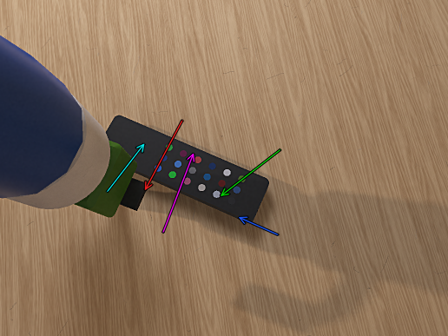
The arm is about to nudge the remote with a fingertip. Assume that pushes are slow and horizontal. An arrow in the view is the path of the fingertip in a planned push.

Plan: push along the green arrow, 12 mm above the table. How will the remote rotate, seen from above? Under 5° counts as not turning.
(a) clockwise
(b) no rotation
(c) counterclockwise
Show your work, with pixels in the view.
The push goes from (280, 149) to (221, 195).
In the view, it goes mostly left.
The center of mass is at (183, 168).
The push's line passes below the center of mass.
Pushing left, below the center of mass, turns it clockwise.
Answer: a
